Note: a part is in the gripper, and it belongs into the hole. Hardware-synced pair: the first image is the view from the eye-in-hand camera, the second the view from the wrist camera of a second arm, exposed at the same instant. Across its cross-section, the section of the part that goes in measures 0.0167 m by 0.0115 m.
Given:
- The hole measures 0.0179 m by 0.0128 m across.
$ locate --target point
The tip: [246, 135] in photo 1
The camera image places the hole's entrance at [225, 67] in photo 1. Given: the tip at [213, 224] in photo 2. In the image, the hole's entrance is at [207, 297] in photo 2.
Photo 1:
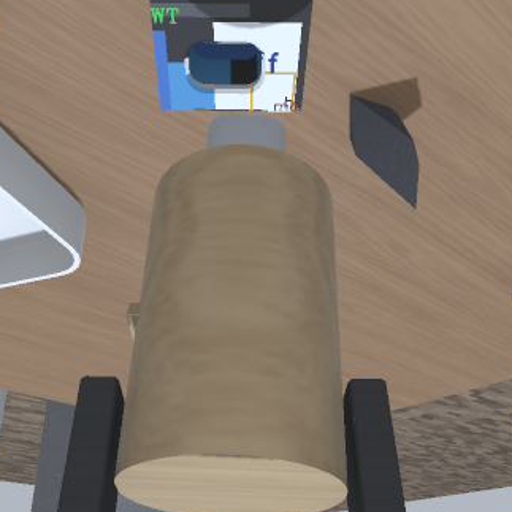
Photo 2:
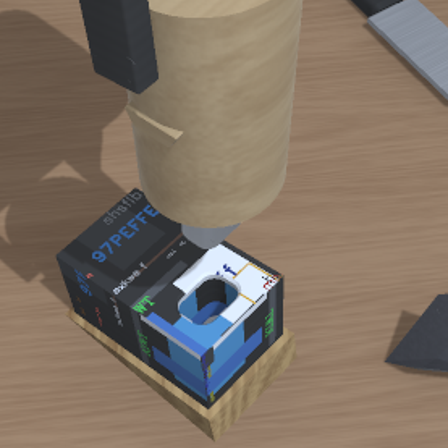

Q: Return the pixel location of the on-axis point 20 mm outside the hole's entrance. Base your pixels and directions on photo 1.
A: [223, 118]

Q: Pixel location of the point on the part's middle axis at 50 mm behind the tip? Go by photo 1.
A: [237, 333]

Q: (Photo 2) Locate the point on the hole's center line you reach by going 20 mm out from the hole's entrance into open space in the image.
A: [203, 251]

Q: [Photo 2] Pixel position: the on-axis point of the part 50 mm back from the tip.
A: [210, 75]

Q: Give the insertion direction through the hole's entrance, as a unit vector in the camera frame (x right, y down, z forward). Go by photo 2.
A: [0.14, 0.52, 0.84]

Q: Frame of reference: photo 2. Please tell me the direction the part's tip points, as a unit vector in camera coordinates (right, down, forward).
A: [0.09, 0.45, 0.89]

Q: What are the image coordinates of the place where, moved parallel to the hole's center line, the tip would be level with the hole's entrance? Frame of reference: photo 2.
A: [218, 285]

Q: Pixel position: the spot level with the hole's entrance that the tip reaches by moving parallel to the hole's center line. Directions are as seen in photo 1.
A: [246, 67]

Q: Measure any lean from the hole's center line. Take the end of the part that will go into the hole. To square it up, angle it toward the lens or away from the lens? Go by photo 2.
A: Toward the lens

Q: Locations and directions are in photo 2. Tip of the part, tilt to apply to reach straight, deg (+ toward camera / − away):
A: 5°

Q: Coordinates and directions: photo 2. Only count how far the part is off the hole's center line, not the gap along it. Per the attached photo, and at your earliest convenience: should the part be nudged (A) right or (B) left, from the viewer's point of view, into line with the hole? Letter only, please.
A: B

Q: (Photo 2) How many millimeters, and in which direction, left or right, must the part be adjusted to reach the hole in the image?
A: 3.5 mm, left

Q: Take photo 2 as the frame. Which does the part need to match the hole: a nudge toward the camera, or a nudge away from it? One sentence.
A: It needs a nudge toward the camera.

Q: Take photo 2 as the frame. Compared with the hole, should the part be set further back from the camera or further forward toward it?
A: Further forward

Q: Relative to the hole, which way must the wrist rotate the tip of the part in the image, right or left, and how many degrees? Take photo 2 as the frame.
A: Right, 2 degrees

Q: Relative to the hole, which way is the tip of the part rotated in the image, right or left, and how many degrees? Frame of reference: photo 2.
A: Left, 2 degrees
